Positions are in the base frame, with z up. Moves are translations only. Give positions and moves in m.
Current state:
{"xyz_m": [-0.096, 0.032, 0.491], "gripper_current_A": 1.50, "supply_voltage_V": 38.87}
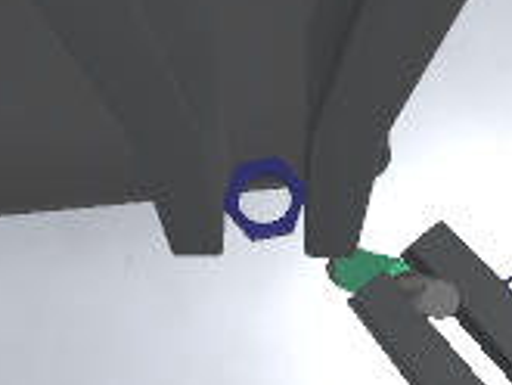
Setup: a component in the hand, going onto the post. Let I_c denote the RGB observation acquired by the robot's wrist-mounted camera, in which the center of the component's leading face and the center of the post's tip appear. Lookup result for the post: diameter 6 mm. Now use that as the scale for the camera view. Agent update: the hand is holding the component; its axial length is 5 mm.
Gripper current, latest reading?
1.50 A
